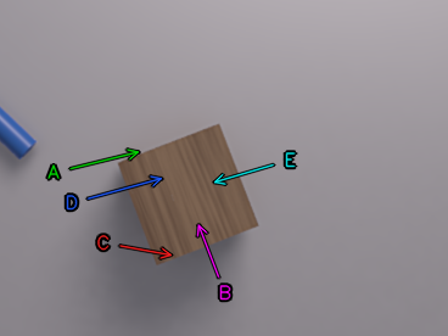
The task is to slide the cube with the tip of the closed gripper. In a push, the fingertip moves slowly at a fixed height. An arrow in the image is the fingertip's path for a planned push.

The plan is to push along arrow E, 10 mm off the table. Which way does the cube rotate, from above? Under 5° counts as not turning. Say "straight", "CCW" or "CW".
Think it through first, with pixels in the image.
The push goes from (273, 164) to (214, 182).
In the image, it goes mostly left.
The center of mass is at (186, 191).
The push's line passes through the center of mass.
Pushing left, through the center of mass, slides it with almost no turn.
Answer: straight
